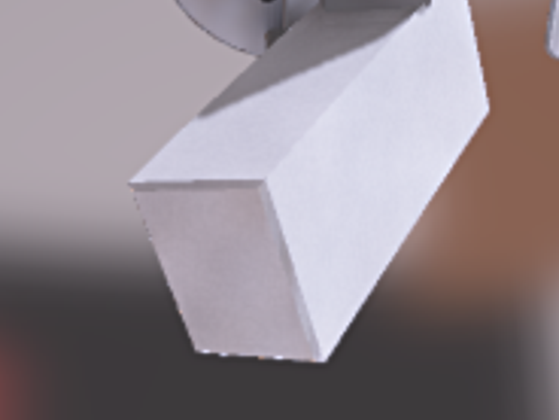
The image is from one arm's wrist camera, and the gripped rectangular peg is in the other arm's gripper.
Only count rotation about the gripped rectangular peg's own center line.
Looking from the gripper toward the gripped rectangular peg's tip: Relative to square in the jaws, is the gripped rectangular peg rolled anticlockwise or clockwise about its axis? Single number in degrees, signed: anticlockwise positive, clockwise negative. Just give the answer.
-16

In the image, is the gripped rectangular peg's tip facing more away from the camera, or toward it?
Toward

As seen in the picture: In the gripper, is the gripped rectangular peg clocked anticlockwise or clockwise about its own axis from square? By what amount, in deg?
Anticlockwise, 16°

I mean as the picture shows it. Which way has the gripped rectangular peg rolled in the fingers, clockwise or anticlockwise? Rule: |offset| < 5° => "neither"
Anticlockwise

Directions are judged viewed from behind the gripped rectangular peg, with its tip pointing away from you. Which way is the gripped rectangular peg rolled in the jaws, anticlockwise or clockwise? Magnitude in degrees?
Clockwise, 16°
